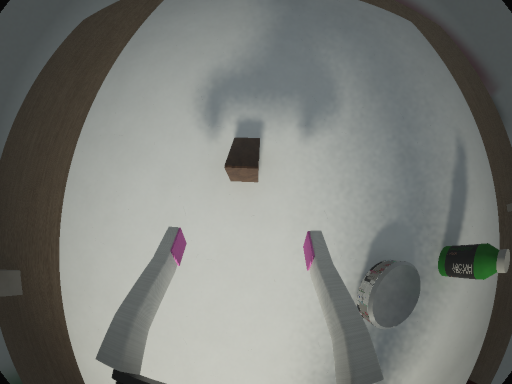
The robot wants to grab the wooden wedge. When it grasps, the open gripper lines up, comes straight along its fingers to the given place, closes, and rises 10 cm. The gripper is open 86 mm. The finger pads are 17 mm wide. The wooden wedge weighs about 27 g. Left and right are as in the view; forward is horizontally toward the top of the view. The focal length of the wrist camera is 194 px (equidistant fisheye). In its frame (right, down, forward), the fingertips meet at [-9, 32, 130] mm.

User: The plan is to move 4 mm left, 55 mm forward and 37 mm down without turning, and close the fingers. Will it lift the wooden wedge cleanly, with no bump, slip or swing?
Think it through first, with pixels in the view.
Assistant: Open fingertips: [197, 178] and [288, 179]
Their height above the table: 44 mm
Way in: clear.
Between the pads: nothing. They close 6 mm short of it.
Answer: No.
